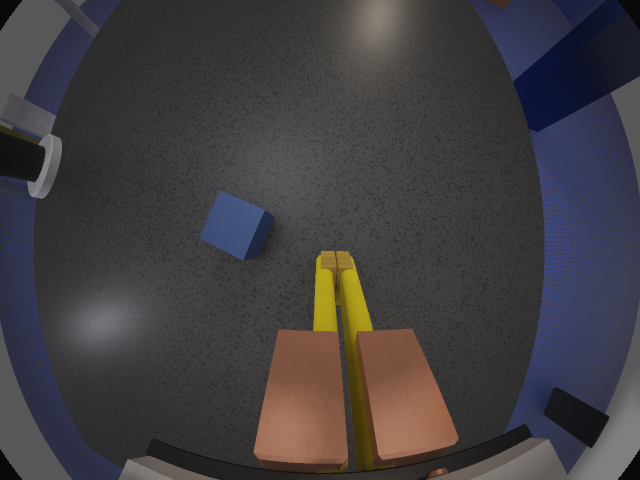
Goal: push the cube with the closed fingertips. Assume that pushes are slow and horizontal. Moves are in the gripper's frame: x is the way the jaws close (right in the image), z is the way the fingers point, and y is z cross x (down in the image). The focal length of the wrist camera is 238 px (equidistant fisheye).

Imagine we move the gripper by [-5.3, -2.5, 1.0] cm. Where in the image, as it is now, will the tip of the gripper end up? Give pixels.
[251, 224]

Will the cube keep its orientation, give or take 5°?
No.

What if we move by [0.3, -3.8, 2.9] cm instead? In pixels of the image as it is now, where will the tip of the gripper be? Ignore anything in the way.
[339, 200]

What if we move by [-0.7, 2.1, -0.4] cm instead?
[322, 300]

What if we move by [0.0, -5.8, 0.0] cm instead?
[338, 174]
